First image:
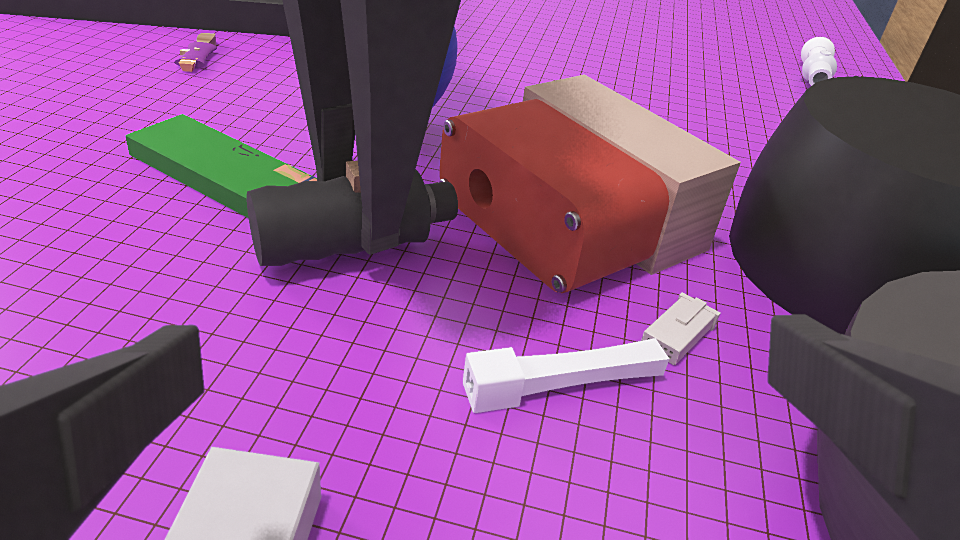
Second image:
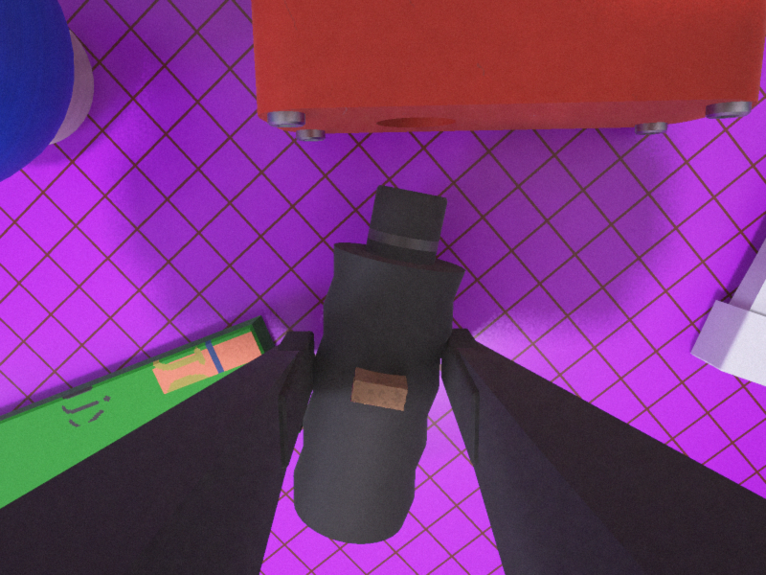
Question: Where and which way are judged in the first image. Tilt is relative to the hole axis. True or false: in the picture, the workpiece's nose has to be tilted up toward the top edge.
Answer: True

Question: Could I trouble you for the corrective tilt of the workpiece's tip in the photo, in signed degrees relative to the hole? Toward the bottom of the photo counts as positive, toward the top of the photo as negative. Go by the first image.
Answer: -7.4°

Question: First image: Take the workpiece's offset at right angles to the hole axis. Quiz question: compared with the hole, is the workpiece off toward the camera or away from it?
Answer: Away from it

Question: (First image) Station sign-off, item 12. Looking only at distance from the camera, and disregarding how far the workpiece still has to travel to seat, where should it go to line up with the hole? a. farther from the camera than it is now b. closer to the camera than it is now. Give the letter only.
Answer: b

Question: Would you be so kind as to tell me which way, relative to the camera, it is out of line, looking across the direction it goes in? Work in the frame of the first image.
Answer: Away from the camera

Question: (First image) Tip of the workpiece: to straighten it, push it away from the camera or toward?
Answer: Away

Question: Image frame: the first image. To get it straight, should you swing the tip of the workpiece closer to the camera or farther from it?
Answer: farther

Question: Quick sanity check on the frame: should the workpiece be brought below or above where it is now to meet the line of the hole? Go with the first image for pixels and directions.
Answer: Above

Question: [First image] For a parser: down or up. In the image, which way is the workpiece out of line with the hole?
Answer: down
